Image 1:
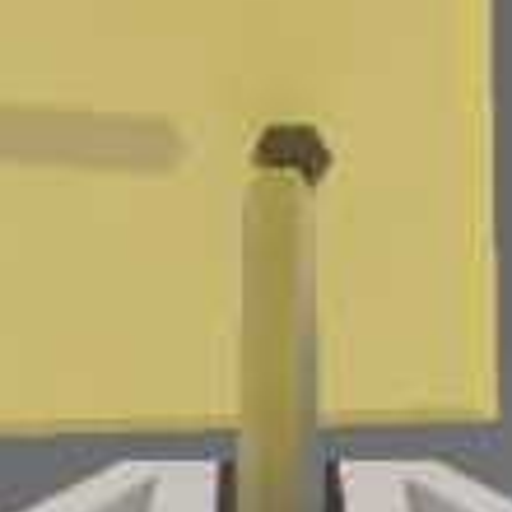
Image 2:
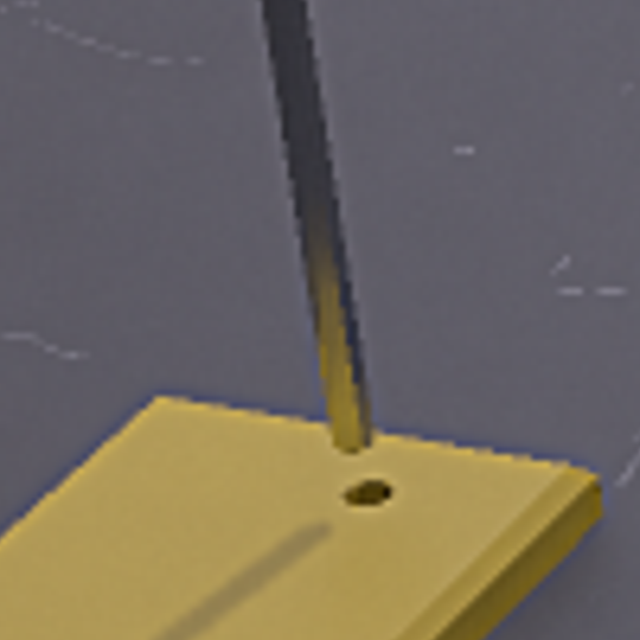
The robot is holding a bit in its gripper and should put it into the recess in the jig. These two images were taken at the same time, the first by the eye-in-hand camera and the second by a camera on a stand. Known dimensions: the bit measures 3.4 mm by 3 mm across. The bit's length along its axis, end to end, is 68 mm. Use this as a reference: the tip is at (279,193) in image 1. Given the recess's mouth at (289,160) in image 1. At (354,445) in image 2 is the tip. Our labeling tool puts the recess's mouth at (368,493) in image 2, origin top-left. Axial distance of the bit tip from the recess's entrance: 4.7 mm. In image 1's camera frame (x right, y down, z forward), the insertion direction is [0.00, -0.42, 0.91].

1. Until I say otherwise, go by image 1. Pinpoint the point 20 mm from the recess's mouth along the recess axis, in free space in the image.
(290,332)
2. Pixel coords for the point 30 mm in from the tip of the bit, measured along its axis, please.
(279,476)
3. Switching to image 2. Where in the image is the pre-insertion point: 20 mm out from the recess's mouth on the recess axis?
(333,275)
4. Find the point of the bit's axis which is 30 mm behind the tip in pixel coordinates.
(301,113)
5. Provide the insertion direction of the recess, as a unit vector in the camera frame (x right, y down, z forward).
[0.05, 0.89, 0.44]
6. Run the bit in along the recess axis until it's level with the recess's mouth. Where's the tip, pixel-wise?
(362,495)
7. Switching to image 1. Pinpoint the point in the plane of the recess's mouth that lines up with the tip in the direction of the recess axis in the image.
(279,156)
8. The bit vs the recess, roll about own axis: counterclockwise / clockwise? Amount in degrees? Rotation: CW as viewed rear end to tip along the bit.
clockwise, 2°
